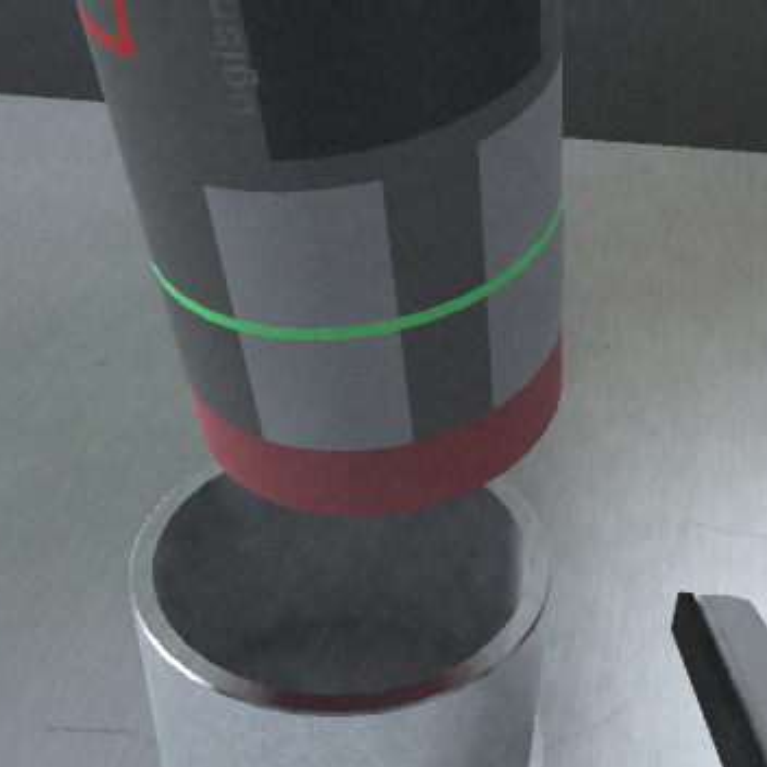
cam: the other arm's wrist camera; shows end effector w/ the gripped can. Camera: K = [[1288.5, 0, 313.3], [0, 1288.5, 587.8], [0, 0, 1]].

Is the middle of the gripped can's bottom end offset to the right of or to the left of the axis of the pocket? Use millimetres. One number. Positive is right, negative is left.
+5

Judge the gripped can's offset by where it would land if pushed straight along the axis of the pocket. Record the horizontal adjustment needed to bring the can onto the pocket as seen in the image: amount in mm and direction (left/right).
5 mm left

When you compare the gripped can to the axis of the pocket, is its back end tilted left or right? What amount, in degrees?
Left, 6.3°

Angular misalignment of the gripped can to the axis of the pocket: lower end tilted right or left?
Right

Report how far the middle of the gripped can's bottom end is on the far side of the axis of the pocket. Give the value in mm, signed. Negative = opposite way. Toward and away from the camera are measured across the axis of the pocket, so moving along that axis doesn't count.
-1

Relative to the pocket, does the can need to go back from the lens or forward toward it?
Back from the lens, 1 mm.

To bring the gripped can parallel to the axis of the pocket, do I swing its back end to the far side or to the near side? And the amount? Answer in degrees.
Far side, 6.2°

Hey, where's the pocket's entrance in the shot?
[339, 555]

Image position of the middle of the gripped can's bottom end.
[379, 396]

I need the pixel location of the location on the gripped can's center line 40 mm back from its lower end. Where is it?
[334, 86]

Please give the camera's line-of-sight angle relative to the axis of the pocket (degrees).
48.1°

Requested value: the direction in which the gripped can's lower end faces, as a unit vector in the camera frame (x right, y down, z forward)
[0.15, 0.64, 0.75]

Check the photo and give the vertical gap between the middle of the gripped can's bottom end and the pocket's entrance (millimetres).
27 mm

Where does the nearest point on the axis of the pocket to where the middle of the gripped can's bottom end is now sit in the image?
[334, 391]

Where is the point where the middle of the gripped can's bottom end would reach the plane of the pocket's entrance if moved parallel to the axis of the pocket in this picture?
[379, 560]
